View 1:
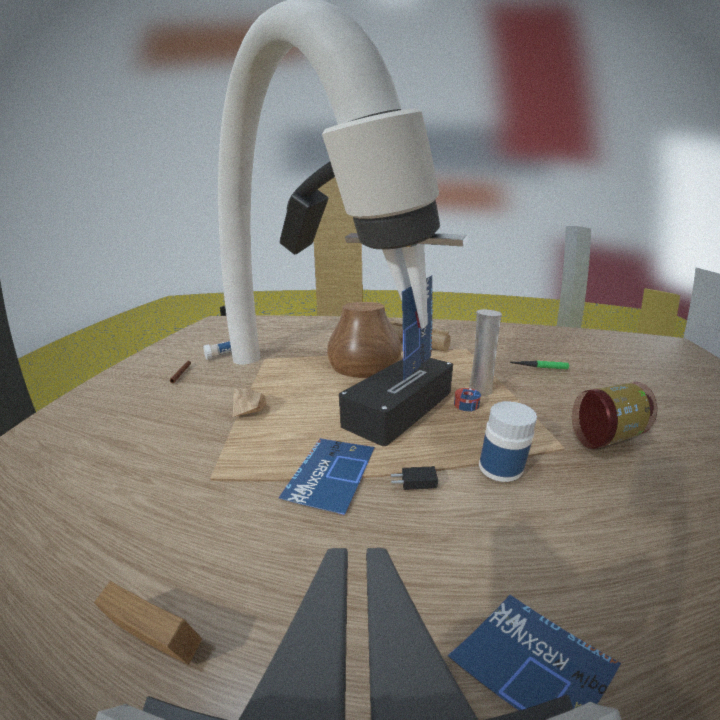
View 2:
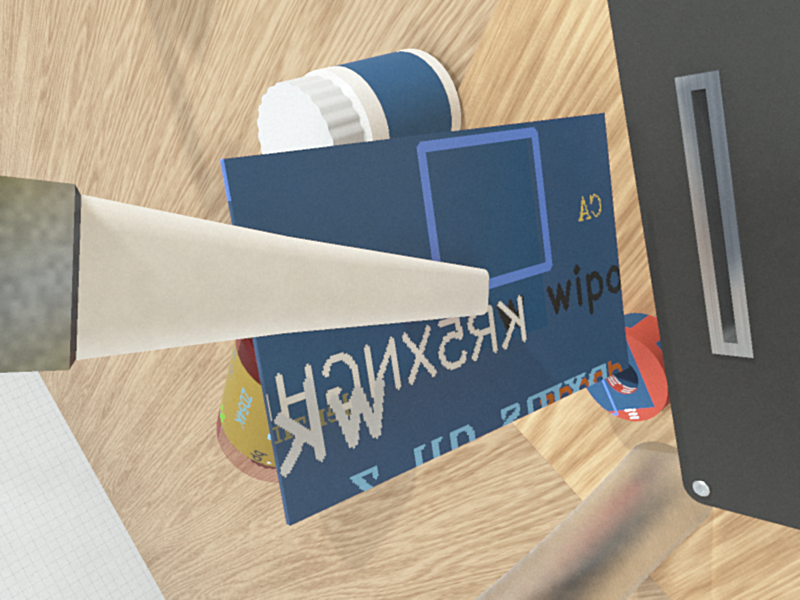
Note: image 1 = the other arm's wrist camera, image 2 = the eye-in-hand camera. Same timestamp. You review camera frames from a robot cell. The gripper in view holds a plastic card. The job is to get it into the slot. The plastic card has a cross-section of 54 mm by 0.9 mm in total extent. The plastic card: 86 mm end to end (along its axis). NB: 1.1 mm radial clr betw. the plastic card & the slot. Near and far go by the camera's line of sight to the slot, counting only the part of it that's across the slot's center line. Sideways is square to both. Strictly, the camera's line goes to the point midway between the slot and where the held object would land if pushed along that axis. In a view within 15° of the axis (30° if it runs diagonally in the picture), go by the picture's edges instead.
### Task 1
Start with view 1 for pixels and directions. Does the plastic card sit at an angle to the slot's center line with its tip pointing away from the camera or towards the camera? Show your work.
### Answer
If it were straight, the plastic card would be seen about 67° from end-on
It's seen about 59° from end-on
Its back end leans 67 - 59 = 8° towards the camera, so its tip points away from the camera
Answer: away

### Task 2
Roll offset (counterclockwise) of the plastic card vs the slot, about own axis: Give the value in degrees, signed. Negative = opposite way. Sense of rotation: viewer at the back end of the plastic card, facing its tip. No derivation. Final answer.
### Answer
1

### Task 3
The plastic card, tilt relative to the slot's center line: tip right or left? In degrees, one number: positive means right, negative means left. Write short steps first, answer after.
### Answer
Tip at (418, 367)
30 mm back along its center line: (418, 339)
If it were straight, that would be at (419, 338)
The difference has a component of 1.1 px left
At about 1.06 px/mm, that's 1.1 / 1.06 = 1.0 mm
Its back end leans asin(1.0 / 30) = 2° that way, so its tip points right
Answer: 2

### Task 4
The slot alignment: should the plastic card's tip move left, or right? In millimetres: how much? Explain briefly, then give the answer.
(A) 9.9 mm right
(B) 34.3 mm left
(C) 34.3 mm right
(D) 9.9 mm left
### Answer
Tip at (418, 367), slot at (408, 381)
Gap along the axis ≈ 18.8 mm
Pushed straight in, it lands at (417, 384)
Its miss has a component of 9.7 px right
Scale that way ≈ 0.98 px/mm
Offset = 9.7 / 0.98 = 9.9 mm
Answer: D

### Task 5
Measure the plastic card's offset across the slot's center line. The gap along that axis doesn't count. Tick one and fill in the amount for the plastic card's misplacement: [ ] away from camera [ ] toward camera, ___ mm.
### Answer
Toward camera, 7.6 mm

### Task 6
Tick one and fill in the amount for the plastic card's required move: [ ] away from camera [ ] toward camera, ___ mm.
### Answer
Away from camera, 7.6 mm
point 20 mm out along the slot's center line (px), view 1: (408, 362)
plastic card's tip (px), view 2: (616, 243)
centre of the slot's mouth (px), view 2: (715, 222)
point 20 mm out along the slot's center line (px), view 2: (668, 252)
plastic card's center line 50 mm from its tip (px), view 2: (441, 295)
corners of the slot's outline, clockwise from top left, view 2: (690, 90), (705, 88), (737, 343), (723, 342)
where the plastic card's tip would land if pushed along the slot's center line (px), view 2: (661, 216)

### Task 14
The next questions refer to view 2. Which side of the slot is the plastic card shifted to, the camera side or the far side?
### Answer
The far side, 10.1 mm.

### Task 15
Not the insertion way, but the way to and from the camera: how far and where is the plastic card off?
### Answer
10.1 mm too far from the camera
